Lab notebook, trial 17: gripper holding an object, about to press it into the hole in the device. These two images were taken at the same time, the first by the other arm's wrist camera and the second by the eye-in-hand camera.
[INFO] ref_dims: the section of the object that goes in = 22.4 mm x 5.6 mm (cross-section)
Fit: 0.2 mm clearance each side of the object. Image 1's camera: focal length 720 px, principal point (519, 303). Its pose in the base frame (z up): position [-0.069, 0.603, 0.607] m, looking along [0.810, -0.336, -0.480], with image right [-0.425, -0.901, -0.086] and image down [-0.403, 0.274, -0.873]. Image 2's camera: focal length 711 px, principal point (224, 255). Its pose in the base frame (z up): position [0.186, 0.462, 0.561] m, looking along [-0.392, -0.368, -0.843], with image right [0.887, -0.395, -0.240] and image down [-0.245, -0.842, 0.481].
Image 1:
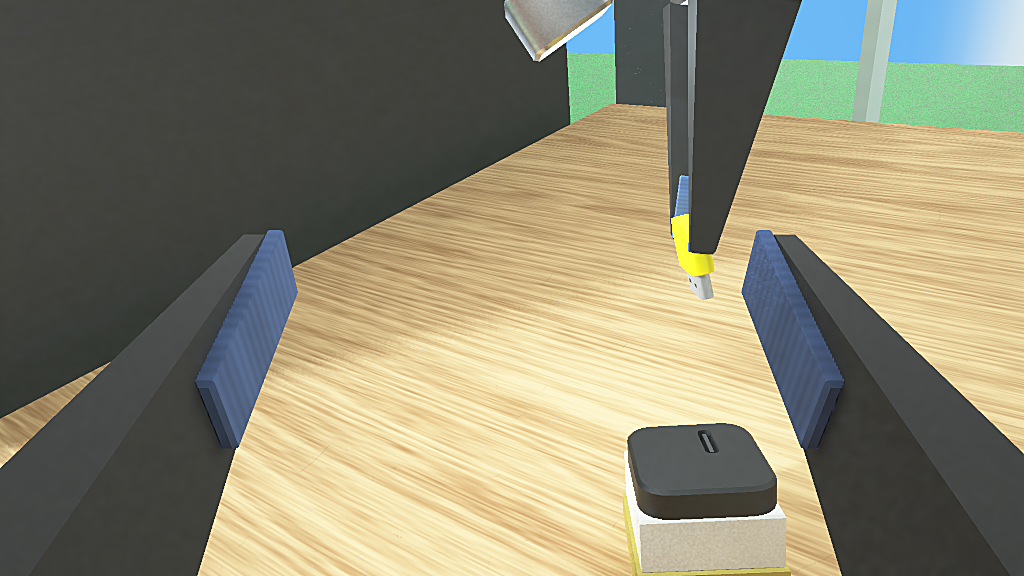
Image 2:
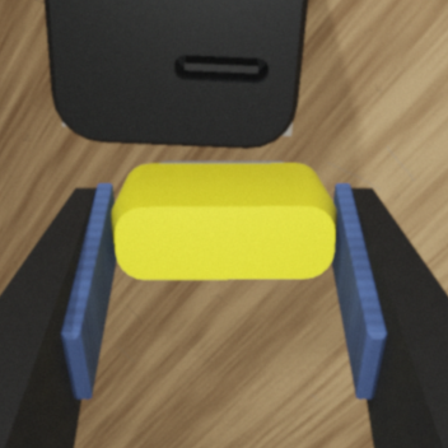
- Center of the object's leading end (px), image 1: (701, 292)
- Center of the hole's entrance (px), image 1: (708, 441)
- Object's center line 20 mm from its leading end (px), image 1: (692, 247)
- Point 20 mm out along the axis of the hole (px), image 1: (707, 399)
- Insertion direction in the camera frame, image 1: [0.08, 0.96, 0.26]
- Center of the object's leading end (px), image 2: (221, 178)
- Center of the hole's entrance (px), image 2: (221, 69)
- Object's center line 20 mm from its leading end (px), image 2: (223, 214)
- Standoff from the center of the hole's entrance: 67.9 mm
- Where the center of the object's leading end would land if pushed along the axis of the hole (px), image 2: (222, 62)
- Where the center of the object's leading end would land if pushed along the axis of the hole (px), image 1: (703, 441)
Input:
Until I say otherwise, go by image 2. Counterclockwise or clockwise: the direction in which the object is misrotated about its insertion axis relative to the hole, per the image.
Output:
counterclockwise
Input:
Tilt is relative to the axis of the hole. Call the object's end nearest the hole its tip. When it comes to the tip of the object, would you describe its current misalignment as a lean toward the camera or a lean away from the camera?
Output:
Away
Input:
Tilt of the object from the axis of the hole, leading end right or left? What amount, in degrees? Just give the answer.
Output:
Left, 1 degree
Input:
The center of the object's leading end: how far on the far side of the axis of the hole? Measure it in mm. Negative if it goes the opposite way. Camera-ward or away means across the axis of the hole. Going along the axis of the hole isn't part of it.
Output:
-1.7
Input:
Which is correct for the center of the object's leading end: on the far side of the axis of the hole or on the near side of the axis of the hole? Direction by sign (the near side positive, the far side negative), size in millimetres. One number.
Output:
+1.7
